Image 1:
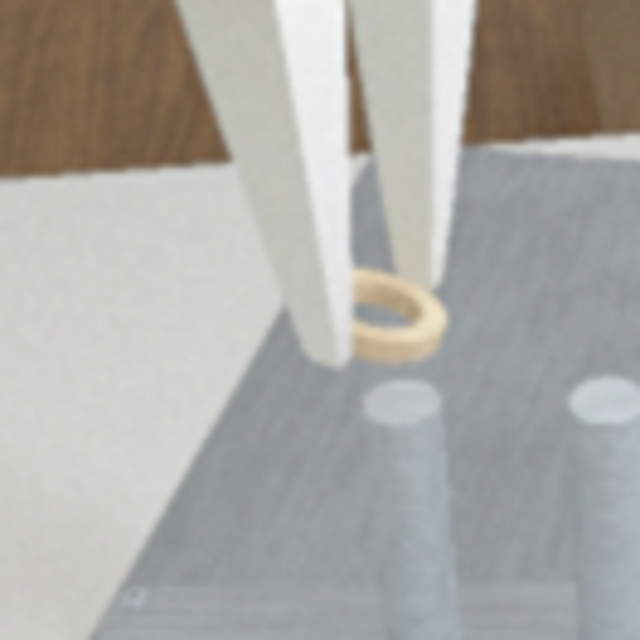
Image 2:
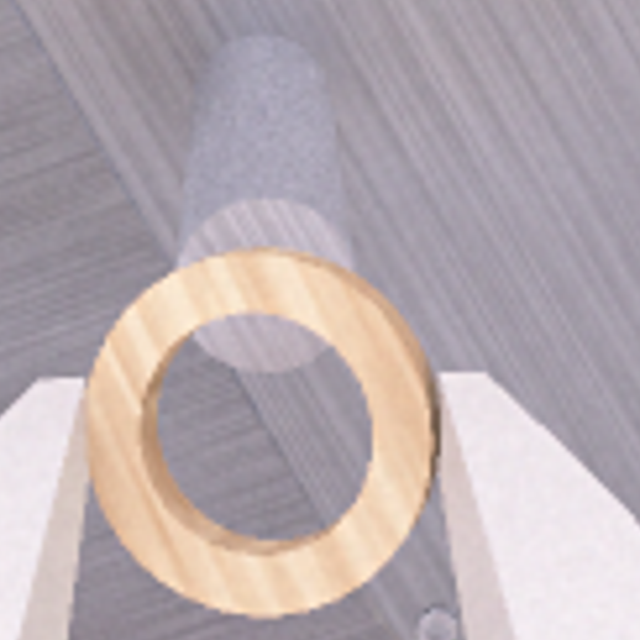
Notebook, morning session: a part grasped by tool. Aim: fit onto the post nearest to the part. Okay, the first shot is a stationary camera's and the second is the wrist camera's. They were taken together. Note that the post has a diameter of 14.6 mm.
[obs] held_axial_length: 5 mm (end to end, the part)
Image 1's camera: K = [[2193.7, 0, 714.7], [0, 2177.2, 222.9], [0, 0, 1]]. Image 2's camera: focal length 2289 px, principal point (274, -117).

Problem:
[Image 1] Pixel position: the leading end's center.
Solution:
(371, 326)

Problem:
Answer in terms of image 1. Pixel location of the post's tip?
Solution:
(401, 402)

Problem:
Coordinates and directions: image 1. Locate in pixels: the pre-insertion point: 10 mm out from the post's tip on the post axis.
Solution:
(397, 359)

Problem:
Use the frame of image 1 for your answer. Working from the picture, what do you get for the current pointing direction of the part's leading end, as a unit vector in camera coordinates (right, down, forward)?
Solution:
[-0.29, 0.87, 0.41]

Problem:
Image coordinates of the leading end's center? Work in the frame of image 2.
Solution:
(269, 422)

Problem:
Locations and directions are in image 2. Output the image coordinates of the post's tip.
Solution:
(265, 285)

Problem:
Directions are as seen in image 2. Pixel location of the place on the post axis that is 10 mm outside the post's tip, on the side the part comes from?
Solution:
(266, 328)

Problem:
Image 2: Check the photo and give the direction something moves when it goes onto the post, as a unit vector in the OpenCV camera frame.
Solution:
[-0.01, -0.15, 0.99]

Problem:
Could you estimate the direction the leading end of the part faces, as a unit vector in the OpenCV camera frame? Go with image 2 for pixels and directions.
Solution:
[0.22, 0.05, 0.97]

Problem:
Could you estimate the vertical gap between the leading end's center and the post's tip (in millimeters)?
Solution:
16

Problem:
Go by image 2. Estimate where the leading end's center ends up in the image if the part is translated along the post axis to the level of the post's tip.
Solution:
(267, 346)

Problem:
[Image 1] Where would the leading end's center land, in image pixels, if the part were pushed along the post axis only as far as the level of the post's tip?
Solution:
(378, 394)

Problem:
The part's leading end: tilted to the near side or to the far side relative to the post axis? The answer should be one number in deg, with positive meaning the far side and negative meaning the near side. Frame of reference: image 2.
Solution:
+12

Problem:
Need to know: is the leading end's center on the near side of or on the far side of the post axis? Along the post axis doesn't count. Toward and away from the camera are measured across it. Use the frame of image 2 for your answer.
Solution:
far side
